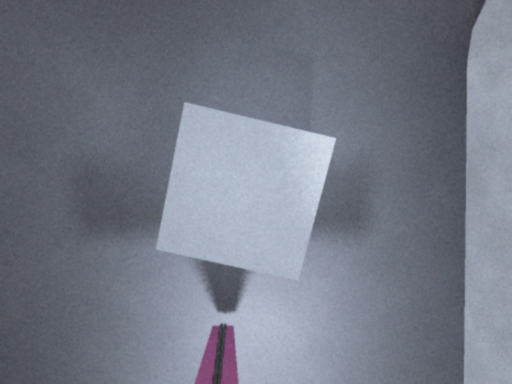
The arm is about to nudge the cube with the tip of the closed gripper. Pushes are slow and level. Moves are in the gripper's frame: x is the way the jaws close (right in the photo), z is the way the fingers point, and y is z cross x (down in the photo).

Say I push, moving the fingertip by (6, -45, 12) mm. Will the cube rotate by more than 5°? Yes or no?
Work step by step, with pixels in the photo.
The push goes from (224, 337) to (239, 219).
In the photo, it goes mostly up.
The center of mass is at (245, 184).
The push's line passes through the center of mass.
Pushing up, through the center of mass, slides it with almost no turn.
Answer: No
